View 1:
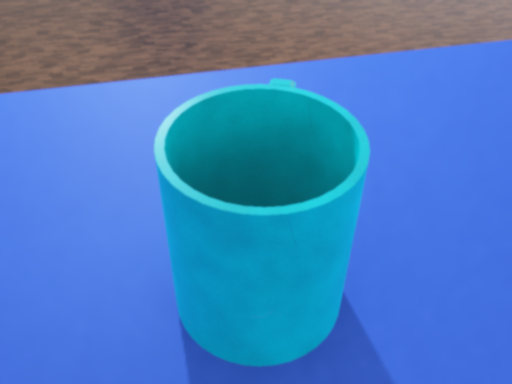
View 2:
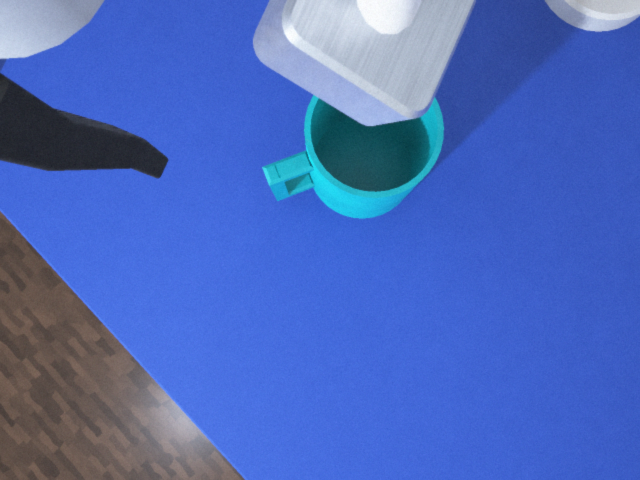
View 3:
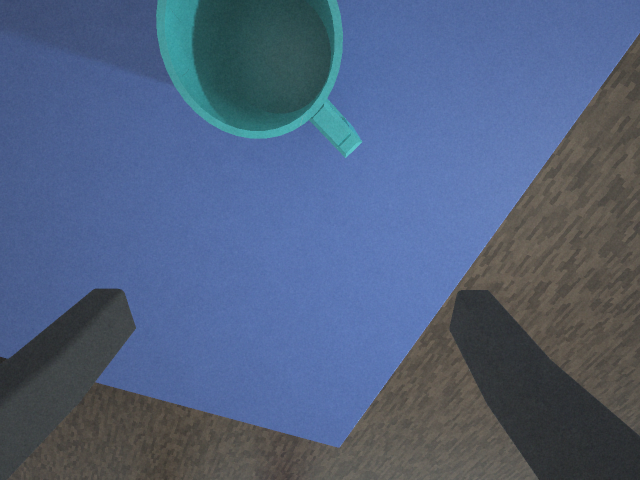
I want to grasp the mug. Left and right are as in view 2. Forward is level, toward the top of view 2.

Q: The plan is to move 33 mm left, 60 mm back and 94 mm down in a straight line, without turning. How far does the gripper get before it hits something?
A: All the way
